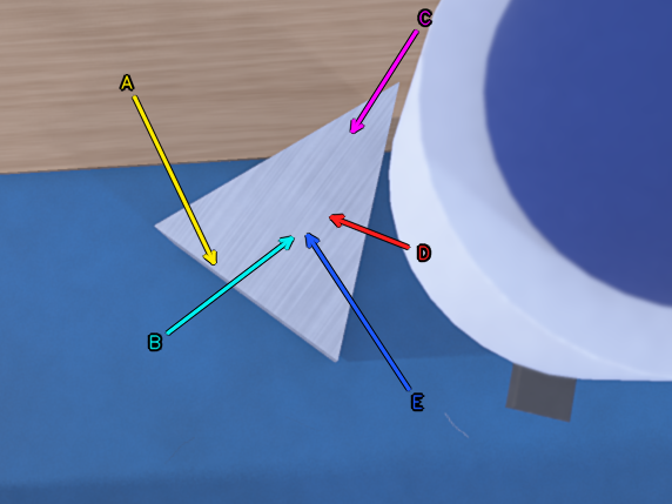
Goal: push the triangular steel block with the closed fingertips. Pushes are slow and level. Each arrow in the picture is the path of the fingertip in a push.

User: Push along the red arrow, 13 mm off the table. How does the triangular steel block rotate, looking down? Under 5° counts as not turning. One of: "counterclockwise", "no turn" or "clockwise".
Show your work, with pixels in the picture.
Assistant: The push goes from [407, 247] to [332, 217].
In the picture, it goes mostly left.
The center of mass is at [299, 229].
The push's line passes above the center of mass.
Pushing left, above the center of mass, turns it counterclockwise.
Answer: counterclockwise
